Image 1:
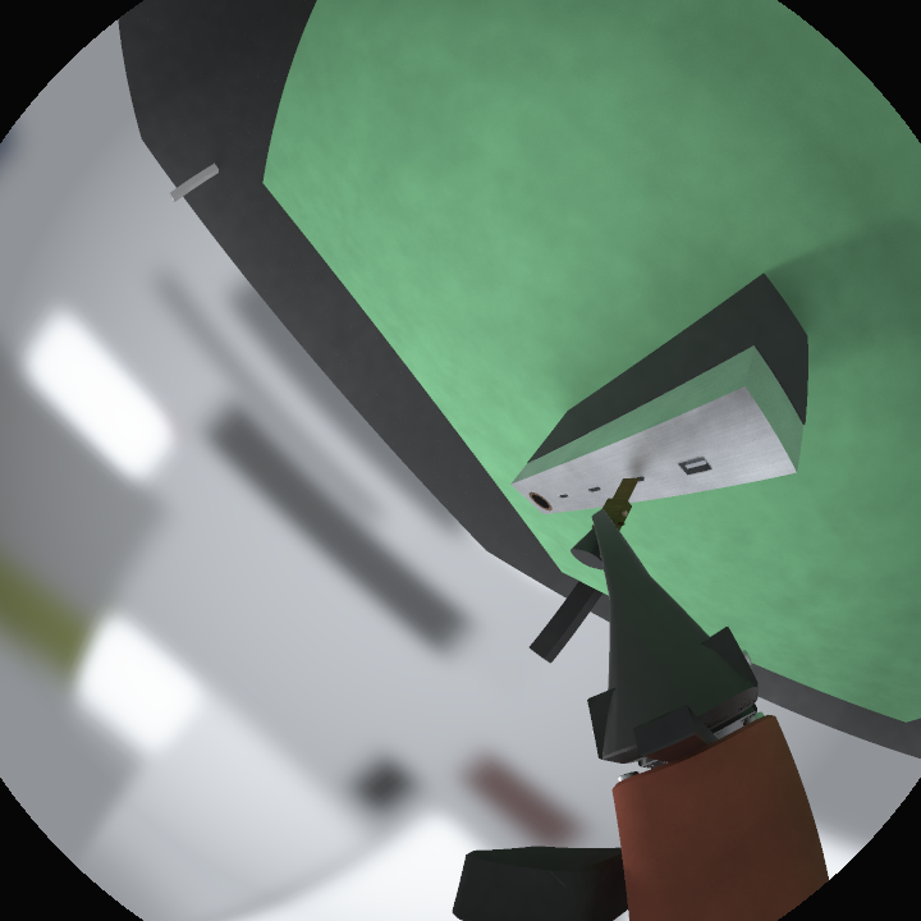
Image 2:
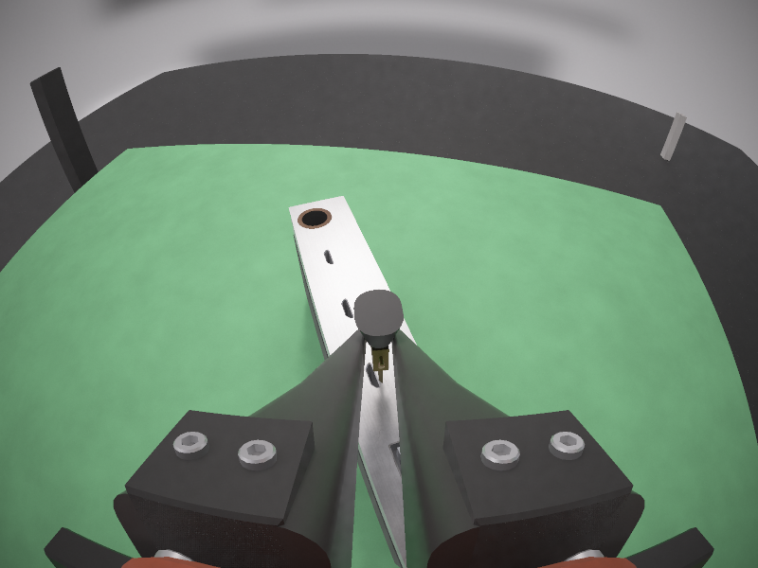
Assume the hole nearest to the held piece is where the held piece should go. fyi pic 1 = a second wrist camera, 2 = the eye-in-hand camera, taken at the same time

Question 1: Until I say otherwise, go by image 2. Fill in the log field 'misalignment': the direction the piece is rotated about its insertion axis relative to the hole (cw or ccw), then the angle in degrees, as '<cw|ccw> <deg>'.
cw 13
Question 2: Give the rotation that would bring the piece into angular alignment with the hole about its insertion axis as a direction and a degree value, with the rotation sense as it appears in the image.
anticlockwise 13 deg
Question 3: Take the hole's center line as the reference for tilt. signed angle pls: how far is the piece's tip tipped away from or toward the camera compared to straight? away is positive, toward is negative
+4°
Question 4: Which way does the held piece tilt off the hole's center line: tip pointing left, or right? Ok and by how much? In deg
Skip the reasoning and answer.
1° right
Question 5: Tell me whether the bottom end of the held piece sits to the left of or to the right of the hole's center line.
Right
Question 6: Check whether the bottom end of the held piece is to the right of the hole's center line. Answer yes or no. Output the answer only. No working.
Yes
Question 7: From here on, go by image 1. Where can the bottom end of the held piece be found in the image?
(631, 479)
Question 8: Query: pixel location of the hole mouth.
(636, 480)
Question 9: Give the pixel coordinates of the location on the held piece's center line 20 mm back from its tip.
(614, 513)
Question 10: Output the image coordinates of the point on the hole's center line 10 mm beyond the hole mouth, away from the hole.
(627, 496)
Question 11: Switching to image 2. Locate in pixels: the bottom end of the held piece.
(379, 372)
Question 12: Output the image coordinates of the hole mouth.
(372, 375)
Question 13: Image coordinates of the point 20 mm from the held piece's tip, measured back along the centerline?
(379, 349)
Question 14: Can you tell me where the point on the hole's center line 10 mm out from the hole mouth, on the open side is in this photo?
(371, 363)
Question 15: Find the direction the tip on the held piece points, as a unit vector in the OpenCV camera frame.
[0.01, 0.63, 0.78]
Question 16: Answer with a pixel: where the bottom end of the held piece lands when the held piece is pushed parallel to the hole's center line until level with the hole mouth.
(379, 374)
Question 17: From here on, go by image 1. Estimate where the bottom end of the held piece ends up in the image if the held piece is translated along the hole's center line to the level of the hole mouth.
(633, 476)
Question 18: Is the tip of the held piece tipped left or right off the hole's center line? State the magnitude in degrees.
3° left
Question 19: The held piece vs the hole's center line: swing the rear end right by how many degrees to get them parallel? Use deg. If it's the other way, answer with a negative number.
-3
